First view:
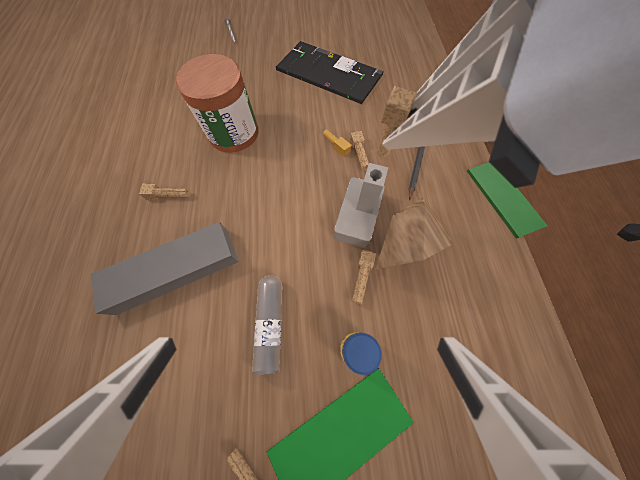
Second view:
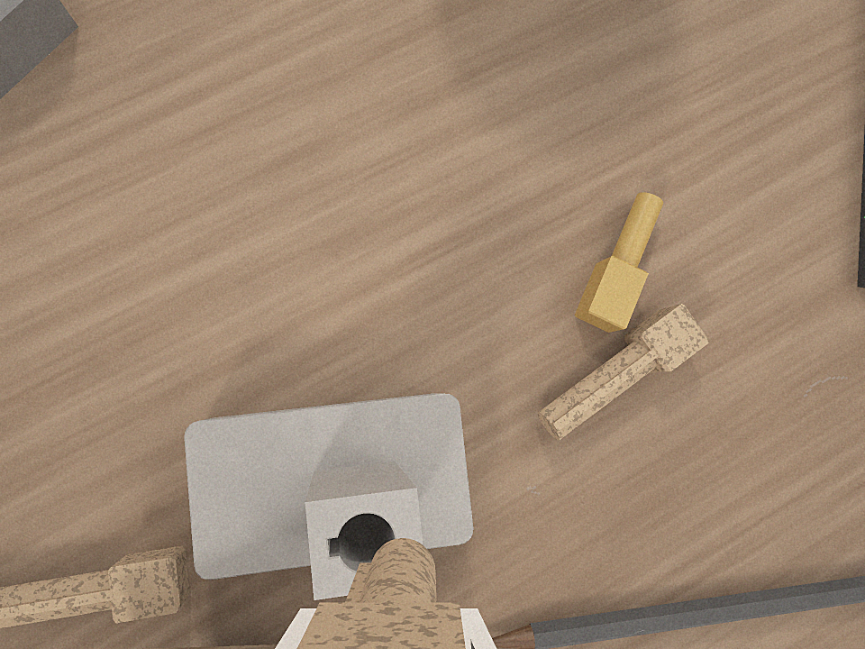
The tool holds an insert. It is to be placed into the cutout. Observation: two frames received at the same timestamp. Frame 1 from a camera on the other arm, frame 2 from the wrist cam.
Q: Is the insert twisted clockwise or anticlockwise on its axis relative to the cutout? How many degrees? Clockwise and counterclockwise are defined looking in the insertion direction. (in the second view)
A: clockwise, 6°
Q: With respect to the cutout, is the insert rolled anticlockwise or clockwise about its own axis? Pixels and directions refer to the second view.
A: clockwise
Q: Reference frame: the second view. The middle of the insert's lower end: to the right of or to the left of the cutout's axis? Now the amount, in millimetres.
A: right, 5 mm
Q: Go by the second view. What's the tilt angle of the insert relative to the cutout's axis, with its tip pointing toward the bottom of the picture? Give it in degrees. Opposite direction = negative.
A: -1
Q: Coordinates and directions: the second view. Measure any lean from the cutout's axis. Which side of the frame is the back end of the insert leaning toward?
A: Left
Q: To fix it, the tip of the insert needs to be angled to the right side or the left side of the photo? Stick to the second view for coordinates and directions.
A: It needs to be angled to the left side.
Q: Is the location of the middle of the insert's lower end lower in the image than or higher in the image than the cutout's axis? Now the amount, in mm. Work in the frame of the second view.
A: 0 mm
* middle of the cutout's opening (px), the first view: (376, 174)
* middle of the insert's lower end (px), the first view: (383, 152)
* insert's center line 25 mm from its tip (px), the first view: (391, 130)
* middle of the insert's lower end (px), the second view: (402, 571)
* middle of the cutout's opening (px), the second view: (366, 543)
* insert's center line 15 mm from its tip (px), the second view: (398, 603)
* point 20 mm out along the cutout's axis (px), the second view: (371, 571)
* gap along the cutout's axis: 22 mm
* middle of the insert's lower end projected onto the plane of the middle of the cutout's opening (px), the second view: (391, 540)
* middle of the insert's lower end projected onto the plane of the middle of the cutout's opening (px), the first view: (377, 170)
